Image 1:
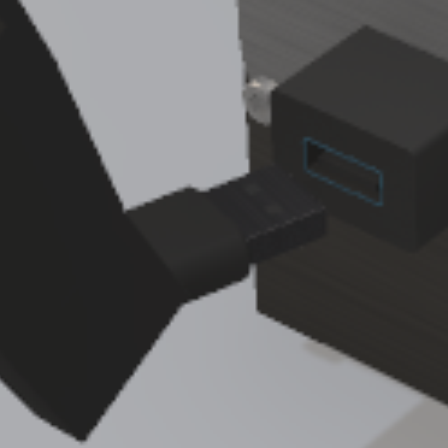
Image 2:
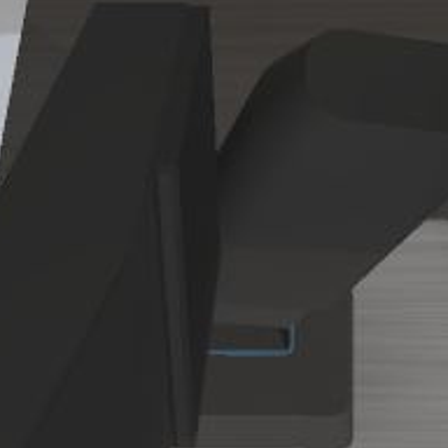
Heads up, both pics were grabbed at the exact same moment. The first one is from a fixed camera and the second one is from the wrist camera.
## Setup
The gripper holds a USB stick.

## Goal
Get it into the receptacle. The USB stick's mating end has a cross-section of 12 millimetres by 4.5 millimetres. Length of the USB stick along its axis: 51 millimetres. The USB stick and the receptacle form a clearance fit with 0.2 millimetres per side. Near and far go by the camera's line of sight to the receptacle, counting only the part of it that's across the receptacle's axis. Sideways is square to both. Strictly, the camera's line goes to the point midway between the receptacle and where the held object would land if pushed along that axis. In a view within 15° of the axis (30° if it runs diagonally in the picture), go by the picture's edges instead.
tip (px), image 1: (302, 198)
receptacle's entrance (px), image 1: (342, 171)
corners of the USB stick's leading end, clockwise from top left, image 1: (277, 160), (327, 207), (328, 236), (278, 189)
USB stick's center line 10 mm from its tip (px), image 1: (234, 225)
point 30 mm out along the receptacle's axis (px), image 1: (184, 288)
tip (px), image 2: (230, 298)
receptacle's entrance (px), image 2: (228, 324)
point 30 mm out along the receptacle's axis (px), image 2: (186, 224)
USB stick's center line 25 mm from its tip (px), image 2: (296, 214)
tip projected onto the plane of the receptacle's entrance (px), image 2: (237, 317)
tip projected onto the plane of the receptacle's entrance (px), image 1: (337, 172)
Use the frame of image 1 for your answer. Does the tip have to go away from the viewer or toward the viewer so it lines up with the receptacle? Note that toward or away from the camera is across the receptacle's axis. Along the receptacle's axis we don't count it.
toward
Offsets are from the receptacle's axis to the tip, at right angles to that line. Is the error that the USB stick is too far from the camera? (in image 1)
Yes
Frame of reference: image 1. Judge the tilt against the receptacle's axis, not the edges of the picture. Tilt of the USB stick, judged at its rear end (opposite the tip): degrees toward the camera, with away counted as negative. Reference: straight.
-12°
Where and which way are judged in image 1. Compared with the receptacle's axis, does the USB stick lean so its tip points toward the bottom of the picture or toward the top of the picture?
down
